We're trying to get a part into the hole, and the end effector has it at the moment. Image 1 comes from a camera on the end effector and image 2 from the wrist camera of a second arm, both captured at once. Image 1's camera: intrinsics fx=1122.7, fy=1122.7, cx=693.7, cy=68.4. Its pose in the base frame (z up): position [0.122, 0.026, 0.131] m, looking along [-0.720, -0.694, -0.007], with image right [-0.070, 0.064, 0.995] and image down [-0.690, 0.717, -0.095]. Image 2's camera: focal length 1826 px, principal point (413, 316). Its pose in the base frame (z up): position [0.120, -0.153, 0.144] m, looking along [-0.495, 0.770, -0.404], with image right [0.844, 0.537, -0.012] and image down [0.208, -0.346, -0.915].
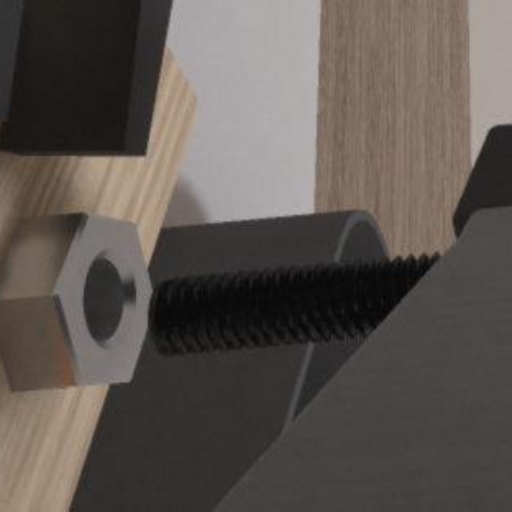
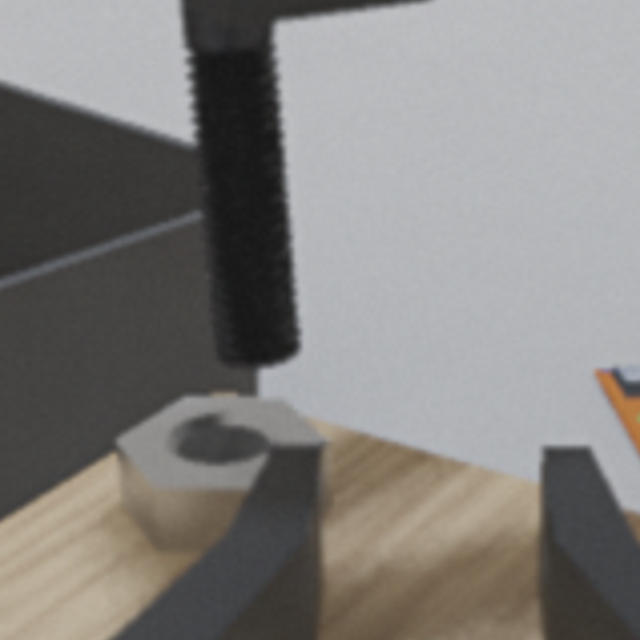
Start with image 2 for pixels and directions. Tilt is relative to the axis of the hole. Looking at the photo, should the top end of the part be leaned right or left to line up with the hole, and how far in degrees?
Right, 2°

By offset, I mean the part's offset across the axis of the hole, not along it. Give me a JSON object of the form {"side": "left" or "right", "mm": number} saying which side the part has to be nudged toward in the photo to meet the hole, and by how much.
{"side": "left", "mm": 3.5}

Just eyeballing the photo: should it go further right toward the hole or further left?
It should go further left.

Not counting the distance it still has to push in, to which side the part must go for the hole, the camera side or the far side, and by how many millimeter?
To the camera side, 2.0 mm.
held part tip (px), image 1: (164, 316)
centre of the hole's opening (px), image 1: (110, 298)
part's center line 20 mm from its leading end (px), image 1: (367, 297)
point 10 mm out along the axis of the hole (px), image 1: (208, 289)
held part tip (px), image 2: (258, 352)
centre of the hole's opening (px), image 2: (223, 437)
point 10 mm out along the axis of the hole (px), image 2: (216, 334)
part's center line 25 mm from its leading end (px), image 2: (233, 77)
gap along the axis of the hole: 7.1 mm
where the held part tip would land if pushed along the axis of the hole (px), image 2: (261, 424)
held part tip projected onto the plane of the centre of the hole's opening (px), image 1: (93, 323)

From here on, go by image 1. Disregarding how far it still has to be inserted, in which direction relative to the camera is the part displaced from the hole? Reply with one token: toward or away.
toward

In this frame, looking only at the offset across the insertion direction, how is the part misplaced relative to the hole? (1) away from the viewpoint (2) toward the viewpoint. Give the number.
2
